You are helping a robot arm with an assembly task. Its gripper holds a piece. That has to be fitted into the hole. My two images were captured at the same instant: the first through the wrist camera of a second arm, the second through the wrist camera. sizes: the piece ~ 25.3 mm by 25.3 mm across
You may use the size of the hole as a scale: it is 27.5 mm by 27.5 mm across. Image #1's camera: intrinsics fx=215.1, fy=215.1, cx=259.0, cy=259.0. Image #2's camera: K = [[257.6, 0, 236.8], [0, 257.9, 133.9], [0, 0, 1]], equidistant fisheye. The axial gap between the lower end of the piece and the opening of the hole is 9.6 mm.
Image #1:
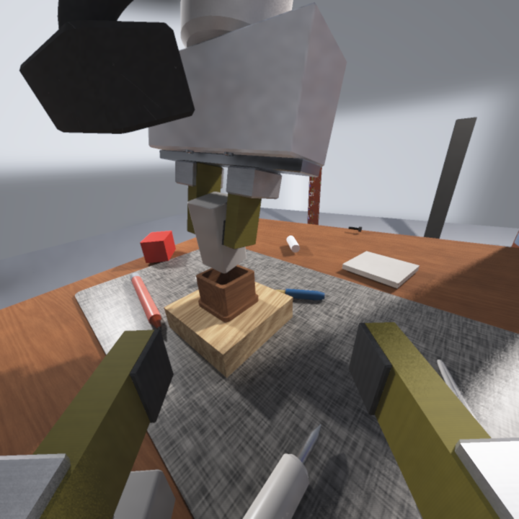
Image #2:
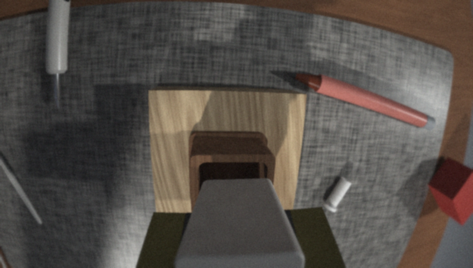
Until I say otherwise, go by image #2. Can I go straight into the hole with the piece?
Not yet. Swing the piece's tail end 4° to the right and 9° further from the camera, pivoting on its leading end. Twist it 4° clockwise, as seen from its tail end. Move the piece 2.3 mm nearer to the camera. Then push it straight in.
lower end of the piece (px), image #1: [224, 260]
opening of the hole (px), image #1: [225, 273]
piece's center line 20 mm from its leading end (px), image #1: [220, 237]
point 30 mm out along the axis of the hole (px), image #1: [220, 236]
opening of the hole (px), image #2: [232, 193]
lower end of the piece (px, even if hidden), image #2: [237, 210]
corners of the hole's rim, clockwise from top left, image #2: [197, 162], [268, 162], [262, 220], [199, 221]
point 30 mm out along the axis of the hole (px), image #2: [241, 240]
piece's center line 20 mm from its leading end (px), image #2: [238, 237]
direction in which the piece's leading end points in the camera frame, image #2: [-0.01, -0.13, 0.99]
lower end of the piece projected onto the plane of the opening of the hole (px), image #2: [235, 198]
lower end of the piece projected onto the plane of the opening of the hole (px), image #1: [226, 271]

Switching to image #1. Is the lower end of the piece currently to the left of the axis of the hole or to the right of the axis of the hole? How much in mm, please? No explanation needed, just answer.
0.9 mm right

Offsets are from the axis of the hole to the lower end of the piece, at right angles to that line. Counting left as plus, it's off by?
-0.9 mm

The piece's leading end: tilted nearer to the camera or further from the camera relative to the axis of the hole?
further
